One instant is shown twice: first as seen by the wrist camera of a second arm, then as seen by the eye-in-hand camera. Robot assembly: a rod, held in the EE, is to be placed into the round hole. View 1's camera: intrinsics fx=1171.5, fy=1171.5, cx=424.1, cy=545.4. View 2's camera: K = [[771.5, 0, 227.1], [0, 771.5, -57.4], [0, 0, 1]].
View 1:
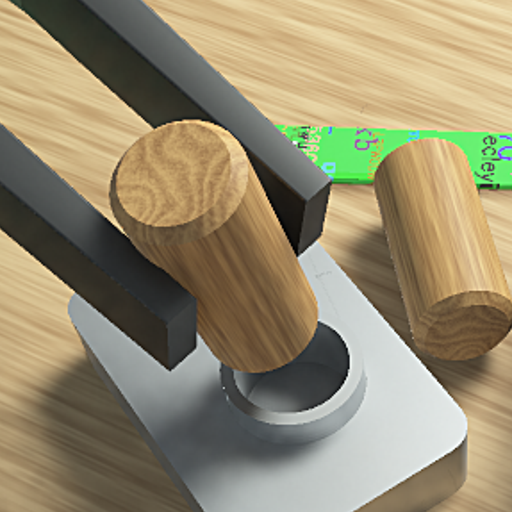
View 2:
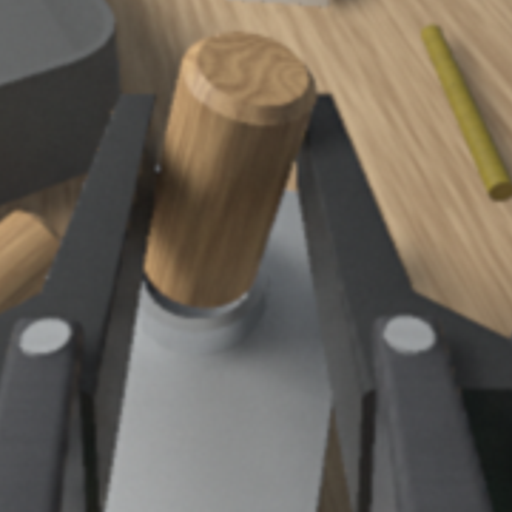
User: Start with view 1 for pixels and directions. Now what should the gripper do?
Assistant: Tilt the rod's upper end 9° right and 7° away from the camera, pivoting on its tip. Move the rod 3 mm right and 4 mm towards the camera. Then push it straight in.
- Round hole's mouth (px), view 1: (291, 364)
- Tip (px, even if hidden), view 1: (263, 323)
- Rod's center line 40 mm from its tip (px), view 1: (189, 200)
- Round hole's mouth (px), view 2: (198, 267)
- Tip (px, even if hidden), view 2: (198, 261)
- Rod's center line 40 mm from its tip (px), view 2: (243, 98)
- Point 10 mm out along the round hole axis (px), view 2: (197, 232)
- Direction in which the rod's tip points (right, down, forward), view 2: [-0.20, 0.86, 0.48]
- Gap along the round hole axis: 8 mm
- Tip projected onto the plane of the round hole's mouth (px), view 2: (199, 291)
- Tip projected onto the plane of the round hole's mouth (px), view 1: (270, 350)
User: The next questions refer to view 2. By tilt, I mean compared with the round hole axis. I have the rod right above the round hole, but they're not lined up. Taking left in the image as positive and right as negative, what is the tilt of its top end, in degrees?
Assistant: -12°
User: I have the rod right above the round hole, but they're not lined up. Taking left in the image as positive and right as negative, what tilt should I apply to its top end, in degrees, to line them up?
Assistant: 12°
